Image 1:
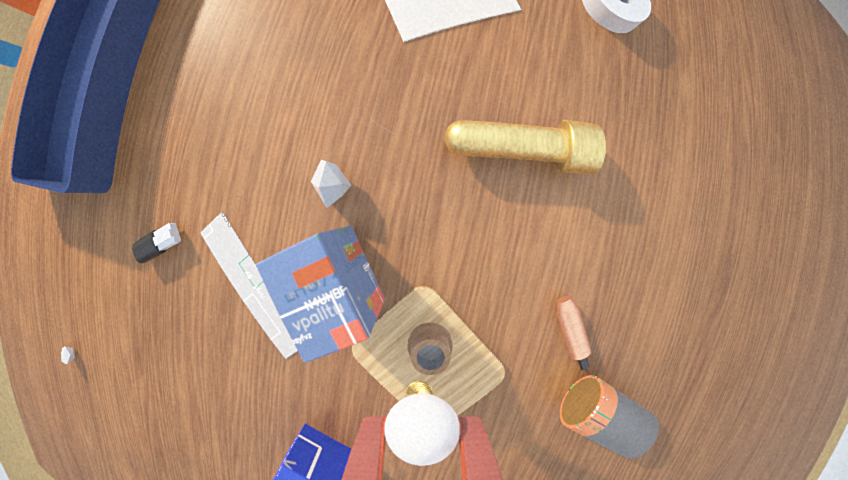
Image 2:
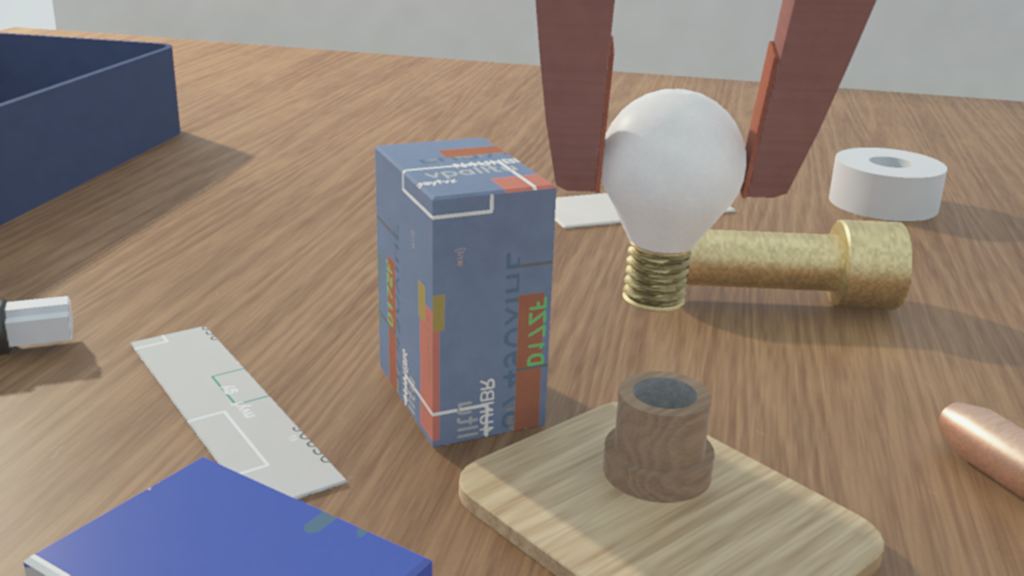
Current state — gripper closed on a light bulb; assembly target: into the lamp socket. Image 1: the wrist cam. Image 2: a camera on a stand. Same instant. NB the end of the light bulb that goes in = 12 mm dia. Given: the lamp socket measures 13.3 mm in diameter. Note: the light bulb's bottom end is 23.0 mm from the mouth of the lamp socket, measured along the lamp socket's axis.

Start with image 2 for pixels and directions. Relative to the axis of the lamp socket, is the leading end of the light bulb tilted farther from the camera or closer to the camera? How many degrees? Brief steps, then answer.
Leading end at (652, 300)
30 mm back along its center line: (674, 147)
If it were straight, that would be at (667, 146)
The difference has a component of 0.5 px farther from the camera
At about 1.45 px/mm, that's 0.5 / 1.45 = 0.3 mm
Its rear end leans asin(0.3 / 30) = 1° that way, so its leading end points closer to the camera
Final answer: 1° closer
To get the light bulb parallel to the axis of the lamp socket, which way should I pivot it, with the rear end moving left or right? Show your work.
Leading end at (652, 300)
30 mm back along its center line: (674, 147)
If it were straight, that would be at (667, 146)
The difference has a component of 7.4 px right
At about 5.66 px/mm, that's 7.4 / 5.66 = 1.3 mm
Its rear end leans asin(1.3 / 30) = 2° that way, so its leading end points left
Final answer: Left
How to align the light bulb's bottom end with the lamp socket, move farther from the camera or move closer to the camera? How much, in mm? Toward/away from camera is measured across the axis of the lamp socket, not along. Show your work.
Image 2: leading end at (652, 300), lamp socket at (664, 392)
Image 1: leading end at (419, 392), lamp socket at (430, 357)
Let g be the gap along the axis, d the offset away from image 2's camera, and s the offset to the right in image 2
s ≈ -4.0 mm
In image 2 it looks 17.1 mm out along the axis: 0.88 g + 0.48 d + 0.01 s = 17.1
In image 1 it looks 14.6 mm out along the axis: 0.41 g - 0.89 d + 0.19 s = 14.6
Solving: g = 23.1 mm, d = -6.6 mm
Final answer: 6.6 mm farther
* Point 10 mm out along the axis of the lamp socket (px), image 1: (431, 366)
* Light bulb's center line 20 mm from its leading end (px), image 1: (421, 418)
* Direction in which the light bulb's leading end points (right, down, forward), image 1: [-0.05, -0.08, 1.00]
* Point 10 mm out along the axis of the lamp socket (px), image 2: (669, 348)
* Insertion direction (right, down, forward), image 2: [-0.03, 0.92, 0.39]
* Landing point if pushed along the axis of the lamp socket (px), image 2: (643, 406)
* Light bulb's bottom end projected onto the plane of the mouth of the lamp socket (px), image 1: (419, 368)
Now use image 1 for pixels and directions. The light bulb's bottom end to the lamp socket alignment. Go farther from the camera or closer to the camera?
Closer
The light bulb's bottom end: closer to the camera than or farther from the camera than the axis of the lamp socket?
Farther
